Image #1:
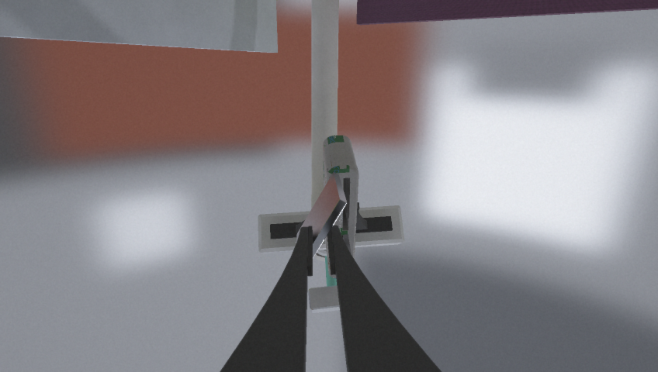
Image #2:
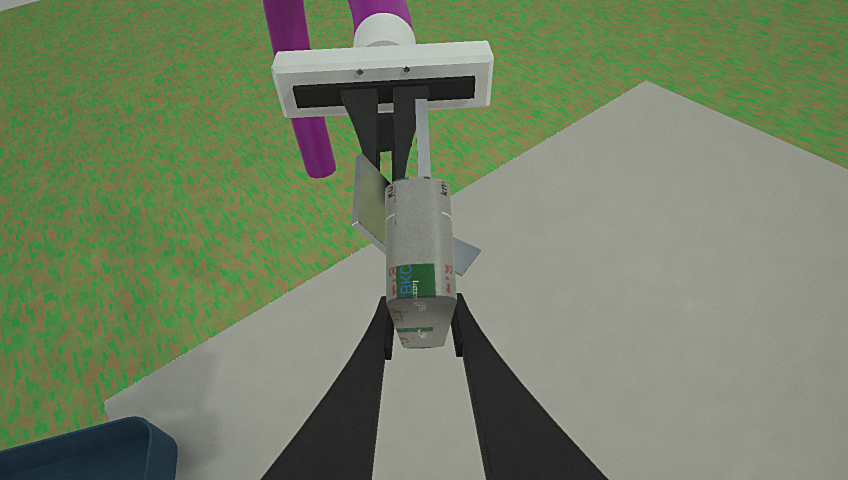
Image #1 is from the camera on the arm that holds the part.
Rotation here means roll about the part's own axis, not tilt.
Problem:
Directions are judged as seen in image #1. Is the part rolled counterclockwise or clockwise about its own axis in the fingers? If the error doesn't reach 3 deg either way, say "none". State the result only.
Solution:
clockwise
